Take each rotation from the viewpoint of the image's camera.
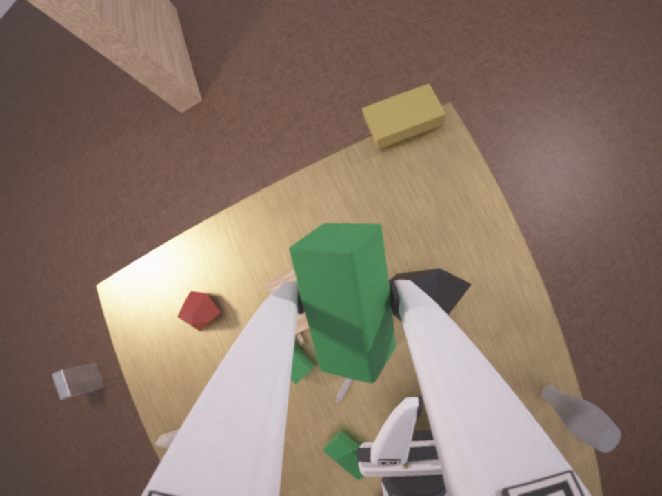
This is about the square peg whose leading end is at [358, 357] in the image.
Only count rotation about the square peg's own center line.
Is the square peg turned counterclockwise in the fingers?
no
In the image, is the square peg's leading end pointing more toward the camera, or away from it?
away
